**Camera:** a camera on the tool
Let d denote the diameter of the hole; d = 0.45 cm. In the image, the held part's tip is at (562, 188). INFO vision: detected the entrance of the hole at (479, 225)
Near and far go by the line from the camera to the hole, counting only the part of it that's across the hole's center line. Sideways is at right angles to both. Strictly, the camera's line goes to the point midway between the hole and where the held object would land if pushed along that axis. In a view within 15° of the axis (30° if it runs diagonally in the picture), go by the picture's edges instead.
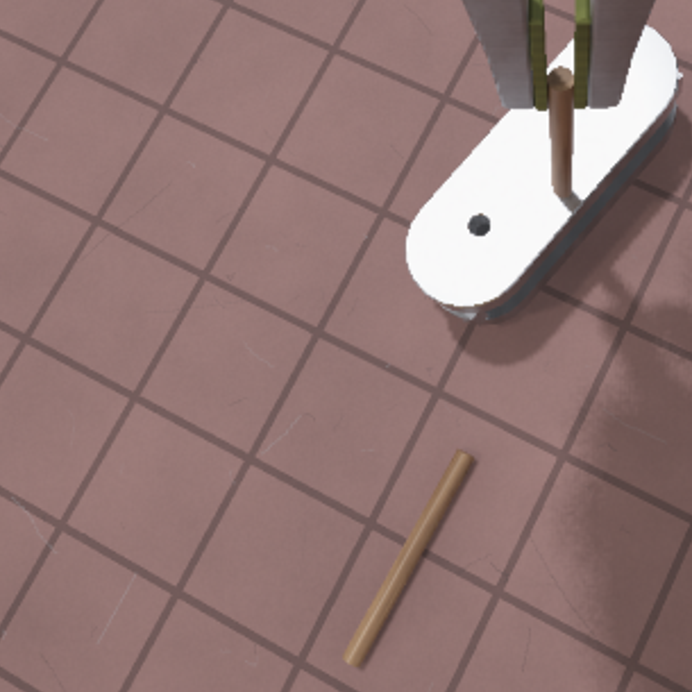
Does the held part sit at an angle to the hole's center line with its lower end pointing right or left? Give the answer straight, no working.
Left
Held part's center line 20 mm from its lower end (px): (561, 149)
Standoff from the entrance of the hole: 1.5 mm
